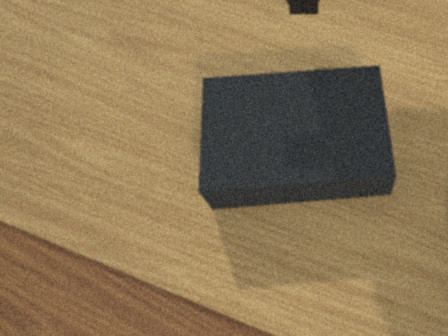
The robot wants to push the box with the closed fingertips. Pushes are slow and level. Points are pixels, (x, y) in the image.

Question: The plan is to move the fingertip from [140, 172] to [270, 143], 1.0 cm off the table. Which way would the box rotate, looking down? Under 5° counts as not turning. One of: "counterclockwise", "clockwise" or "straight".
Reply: straight
